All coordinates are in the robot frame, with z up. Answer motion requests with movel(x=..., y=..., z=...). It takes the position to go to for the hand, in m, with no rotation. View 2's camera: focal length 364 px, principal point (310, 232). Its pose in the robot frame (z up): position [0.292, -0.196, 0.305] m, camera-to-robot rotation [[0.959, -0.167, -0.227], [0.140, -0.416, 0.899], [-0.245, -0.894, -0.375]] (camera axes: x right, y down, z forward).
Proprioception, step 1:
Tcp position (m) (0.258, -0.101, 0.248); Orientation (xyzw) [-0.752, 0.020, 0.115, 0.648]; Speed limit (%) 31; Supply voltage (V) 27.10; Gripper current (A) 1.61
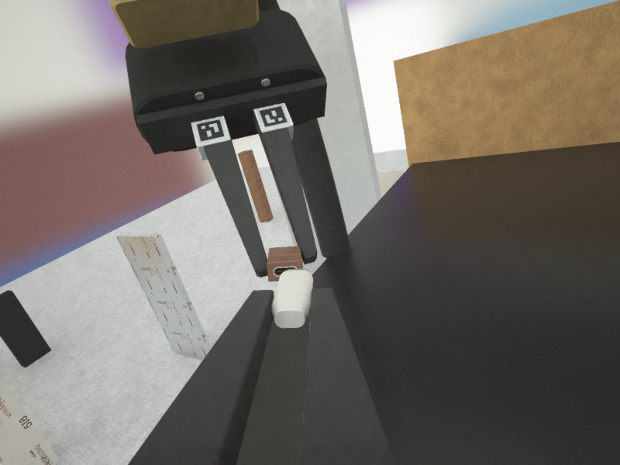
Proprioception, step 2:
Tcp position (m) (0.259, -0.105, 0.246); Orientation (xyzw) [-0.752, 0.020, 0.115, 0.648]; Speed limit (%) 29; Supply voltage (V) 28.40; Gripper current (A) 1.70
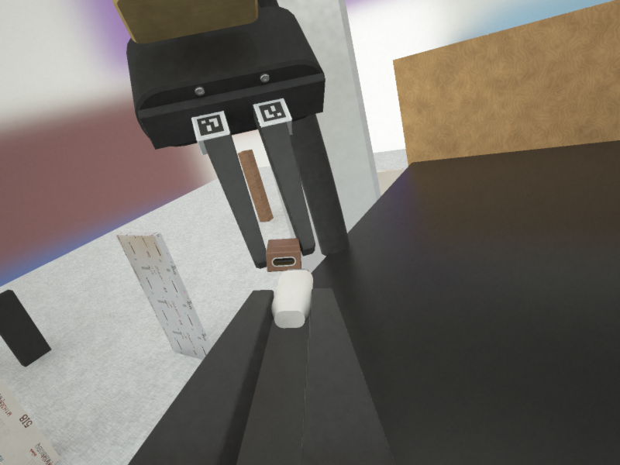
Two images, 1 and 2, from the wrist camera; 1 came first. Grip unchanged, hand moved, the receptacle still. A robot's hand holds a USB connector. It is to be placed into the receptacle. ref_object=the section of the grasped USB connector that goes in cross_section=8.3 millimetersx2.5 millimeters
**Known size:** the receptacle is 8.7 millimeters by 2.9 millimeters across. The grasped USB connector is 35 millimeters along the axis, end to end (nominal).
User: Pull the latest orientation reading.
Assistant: [-0.752, 0.020, 0.115, 0.648]
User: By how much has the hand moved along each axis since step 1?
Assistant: (0.001, -0.004, -0.002)
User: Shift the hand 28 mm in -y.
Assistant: movel(x=0.259, y=-0.133, z=0.246)
